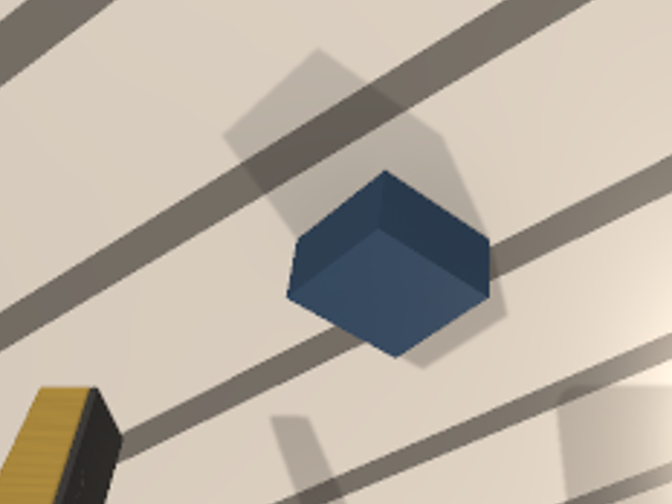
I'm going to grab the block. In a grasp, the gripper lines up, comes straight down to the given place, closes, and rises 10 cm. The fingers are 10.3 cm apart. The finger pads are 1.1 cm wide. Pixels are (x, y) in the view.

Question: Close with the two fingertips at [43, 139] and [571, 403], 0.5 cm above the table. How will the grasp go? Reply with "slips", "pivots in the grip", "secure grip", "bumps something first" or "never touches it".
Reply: secure grip
